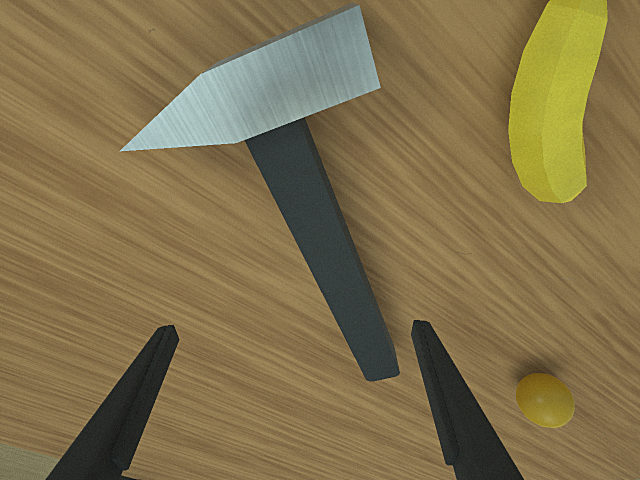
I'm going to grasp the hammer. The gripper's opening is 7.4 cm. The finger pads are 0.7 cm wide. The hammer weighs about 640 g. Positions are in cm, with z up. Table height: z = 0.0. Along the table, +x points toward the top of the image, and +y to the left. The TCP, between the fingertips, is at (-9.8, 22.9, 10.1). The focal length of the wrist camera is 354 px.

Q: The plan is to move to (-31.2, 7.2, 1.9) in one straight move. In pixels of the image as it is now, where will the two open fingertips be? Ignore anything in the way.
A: (449, 420) and (536, 419)

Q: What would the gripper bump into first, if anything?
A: The ball
